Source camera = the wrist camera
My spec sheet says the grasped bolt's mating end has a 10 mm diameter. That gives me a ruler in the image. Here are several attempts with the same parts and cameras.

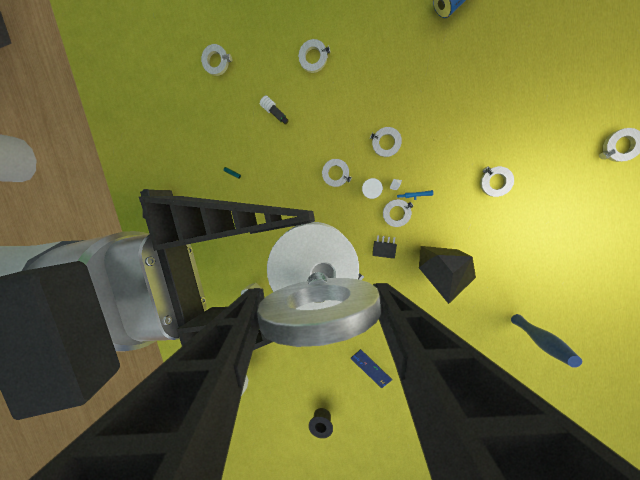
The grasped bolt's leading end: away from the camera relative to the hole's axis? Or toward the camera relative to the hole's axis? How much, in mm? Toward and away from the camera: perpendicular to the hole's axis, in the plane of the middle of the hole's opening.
Away, 1.5 mm
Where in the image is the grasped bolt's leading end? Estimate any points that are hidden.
[318, 282]

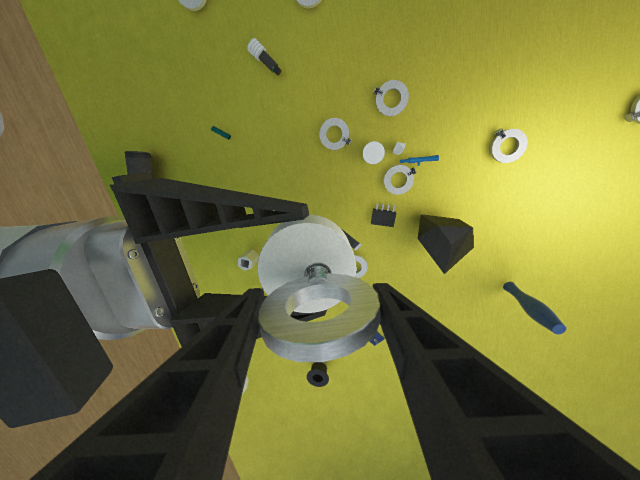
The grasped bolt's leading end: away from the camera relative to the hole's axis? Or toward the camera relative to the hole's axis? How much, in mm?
Away, 0.1 mm
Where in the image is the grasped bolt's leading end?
[317, 275]

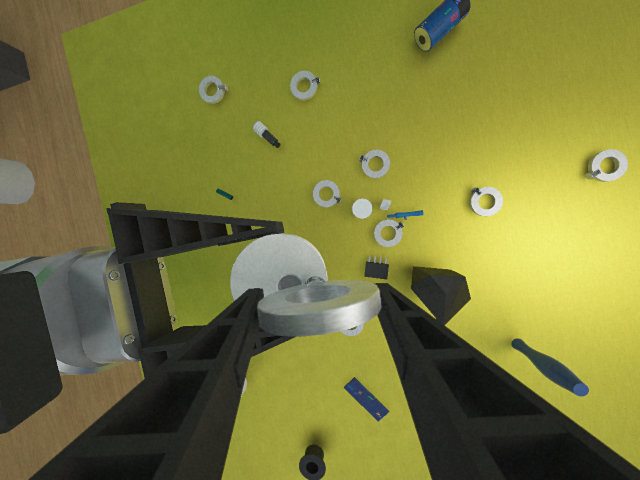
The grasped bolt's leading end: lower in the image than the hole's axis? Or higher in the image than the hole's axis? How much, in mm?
Higher, 0.2 mm
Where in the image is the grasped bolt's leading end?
[315, 287]

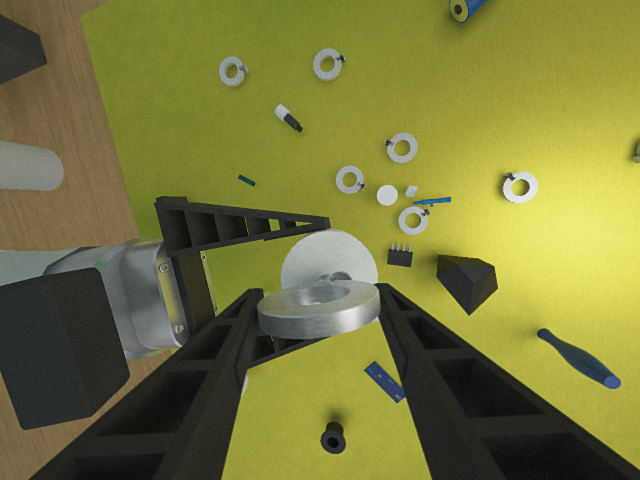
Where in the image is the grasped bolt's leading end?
[328, 284]
